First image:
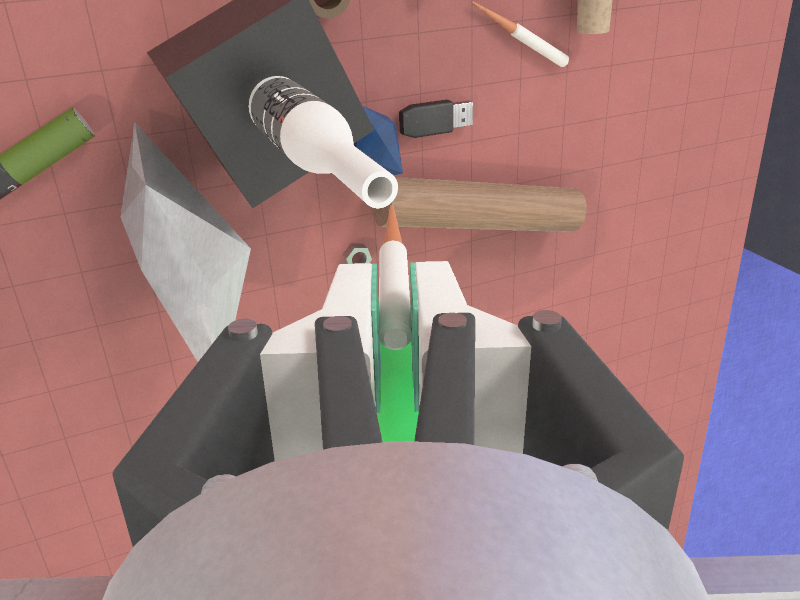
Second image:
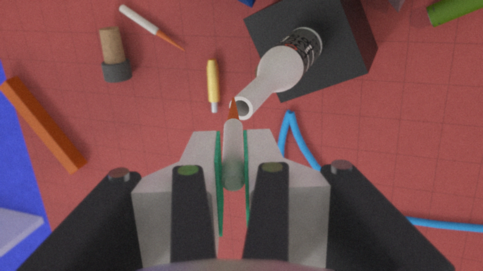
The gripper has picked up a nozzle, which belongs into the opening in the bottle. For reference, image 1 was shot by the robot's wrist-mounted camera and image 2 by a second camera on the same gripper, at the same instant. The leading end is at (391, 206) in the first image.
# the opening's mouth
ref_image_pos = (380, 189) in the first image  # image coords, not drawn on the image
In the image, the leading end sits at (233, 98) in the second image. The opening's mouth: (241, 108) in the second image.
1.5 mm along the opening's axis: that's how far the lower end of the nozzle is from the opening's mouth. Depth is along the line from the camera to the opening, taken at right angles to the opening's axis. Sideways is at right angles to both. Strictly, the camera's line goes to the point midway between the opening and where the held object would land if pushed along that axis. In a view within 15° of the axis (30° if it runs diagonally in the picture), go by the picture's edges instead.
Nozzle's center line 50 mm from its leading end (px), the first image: (394, 295)
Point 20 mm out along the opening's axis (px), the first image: (410, 214)
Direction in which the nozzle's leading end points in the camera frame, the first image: [-0.02, -0.49, 0.87]
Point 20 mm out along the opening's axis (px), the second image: (221, 127)
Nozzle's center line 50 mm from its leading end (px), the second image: (233, 154)
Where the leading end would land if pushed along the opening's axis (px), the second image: (234, 97)
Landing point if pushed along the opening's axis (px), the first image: (389, 204)

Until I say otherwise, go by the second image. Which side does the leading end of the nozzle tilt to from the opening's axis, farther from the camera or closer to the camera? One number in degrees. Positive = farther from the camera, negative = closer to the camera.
16

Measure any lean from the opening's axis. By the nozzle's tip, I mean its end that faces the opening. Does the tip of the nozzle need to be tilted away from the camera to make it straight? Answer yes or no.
no

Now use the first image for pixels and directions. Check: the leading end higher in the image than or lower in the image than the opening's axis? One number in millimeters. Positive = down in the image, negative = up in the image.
4.6

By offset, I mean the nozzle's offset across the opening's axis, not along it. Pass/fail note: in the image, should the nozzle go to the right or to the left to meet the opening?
To the left

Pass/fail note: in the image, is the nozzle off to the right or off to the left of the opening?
Off to the right
